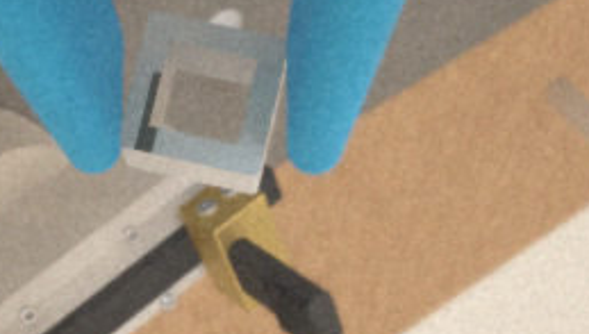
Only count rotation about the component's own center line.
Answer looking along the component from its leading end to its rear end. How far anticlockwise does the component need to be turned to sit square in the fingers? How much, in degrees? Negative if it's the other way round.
-13

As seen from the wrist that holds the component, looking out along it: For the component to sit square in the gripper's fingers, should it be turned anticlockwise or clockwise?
Anticlockwise

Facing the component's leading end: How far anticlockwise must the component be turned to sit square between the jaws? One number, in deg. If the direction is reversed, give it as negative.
-13

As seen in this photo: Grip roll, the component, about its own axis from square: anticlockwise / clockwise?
Clockwise
